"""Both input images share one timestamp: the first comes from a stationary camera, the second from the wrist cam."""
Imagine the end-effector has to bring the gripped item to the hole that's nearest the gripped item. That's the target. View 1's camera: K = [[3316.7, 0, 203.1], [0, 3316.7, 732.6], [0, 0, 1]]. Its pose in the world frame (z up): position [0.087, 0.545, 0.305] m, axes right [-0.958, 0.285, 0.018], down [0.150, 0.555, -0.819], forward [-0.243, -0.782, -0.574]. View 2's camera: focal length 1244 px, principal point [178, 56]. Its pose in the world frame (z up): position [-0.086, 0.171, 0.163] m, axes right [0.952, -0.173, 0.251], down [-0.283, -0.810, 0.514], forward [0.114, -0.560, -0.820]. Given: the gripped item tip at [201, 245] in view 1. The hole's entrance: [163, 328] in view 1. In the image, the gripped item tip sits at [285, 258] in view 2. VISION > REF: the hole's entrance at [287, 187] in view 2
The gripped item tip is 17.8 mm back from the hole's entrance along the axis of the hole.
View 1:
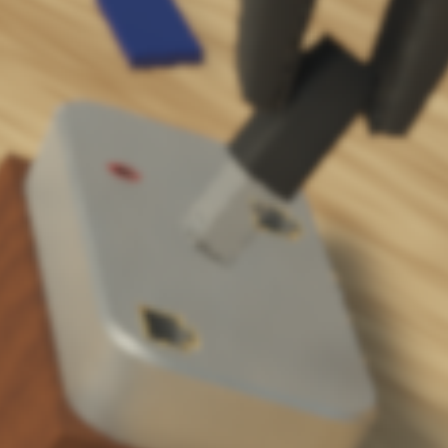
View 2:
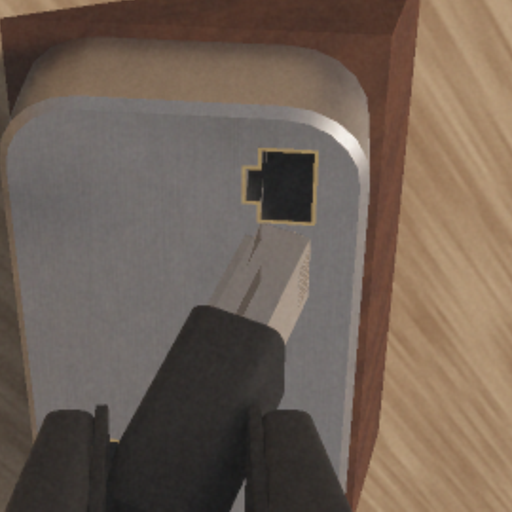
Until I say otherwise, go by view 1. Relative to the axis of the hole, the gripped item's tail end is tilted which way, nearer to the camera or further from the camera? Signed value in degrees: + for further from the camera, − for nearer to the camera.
14

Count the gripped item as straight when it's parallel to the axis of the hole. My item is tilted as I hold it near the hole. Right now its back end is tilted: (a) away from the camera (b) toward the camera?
a

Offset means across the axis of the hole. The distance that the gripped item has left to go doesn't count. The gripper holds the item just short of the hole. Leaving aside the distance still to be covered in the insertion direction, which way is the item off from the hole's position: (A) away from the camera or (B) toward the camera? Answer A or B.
B

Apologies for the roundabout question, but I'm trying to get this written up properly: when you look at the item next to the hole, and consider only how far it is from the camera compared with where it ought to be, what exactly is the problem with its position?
It's too close to the camera

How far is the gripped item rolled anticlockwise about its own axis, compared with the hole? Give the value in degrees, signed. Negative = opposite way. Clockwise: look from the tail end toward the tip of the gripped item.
-1

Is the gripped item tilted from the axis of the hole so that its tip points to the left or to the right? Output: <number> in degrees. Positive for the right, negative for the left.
-15

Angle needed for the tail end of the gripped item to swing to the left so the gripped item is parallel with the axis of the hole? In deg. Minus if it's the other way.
15
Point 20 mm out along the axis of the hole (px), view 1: [206, 228]
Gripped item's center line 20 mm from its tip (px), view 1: [274, 153]
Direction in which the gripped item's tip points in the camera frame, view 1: [-0.62, 0.75, 0.24]
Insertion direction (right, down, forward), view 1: [-0.38, 0.78, 0.49]
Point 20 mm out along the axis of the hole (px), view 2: [280, 284]
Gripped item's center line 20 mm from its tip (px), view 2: [223, 381]
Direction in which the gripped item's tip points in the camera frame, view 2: [0.42, -0.61, 0.67]
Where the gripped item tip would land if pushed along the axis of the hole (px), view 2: [291, 173]
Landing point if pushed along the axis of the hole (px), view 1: [162, 334]

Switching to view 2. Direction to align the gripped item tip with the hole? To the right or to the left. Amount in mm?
0 mm

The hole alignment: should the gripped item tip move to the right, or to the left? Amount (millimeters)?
0 mm
